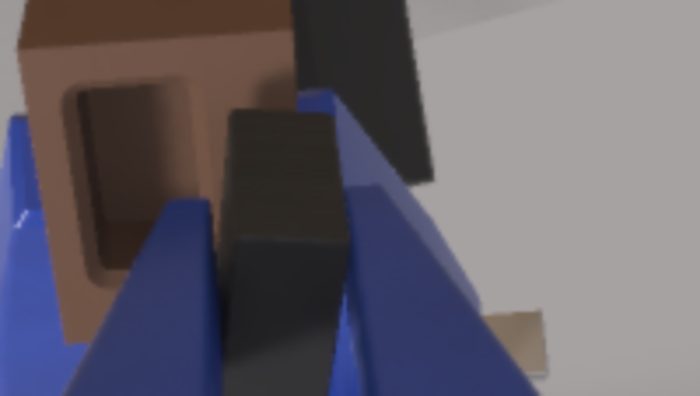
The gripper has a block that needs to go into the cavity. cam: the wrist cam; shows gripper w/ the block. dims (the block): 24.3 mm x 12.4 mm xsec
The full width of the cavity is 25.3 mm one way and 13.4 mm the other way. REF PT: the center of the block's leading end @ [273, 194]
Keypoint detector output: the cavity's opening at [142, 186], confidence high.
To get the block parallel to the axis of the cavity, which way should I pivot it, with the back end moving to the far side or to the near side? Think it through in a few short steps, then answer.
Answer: If it were straight, the block would be seen about 30° from end-on
It's seen about 36° from end-on
Its back end leans 36 - 30 = 6° to the far side, so its leading end points to the near side
Answer: Near side
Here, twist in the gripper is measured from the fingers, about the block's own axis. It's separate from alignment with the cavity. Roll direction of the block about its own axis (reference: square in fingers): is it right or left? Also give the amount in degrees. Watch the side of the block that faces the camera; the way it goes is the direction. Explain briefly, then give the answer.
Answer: Across its leading end, its midline runs from [221, 192] to [324, 197]
Square in the fingers, that would run from [221, 198] to [324, 191]
So it's rolled about 8° right
Answer: 8° right
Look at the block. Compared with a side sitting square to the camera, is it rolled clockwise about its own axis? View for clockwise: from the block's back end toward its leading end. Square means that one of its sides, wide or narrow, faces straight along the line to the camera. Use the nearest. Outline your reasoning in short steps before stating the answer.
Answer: Across its leading end, its midline runs from [221, 192] to [324, 197]
Square to the camera, that would run from [221, 198] to [324, 191]
So it's rolled about 8° clockwise
Answer: Yes
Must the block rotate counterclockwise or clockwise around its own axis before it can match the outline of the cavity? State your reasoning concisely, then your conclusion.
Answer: Across its leading end, its midline runs from [221, 192] to [324, 197]
Matched to the cavity, that would run from [221, 198] to [324, 191]
So it's rolled about 8° clockwise
Answer: Counterclockwise
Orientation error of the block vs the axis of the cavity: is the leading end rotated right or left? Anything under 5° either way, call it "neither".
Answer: neither
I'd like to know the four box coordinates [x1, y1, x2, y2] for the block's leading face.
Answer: [215, 106, 335, 276]
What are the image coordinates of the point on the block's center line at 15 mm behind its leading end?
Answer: [278, 272]
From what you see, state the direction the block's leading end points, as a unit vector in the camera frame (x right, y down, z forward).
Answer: [-0.05, -0.67, 0.74]
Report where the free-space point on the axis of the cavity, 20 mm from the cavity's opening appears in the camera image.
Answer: [138, 275]
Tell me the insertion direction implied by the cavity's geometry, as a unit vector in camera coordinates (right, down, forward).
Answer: [-0.04, -0.58, 0.81]
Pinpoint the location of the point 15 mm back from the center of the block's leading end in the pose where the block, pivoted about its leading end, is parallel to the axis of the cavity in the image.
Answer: [277, 261]
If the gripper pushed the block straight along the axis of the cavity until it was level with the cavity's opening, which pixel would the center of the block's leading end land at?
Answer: [272, 184]
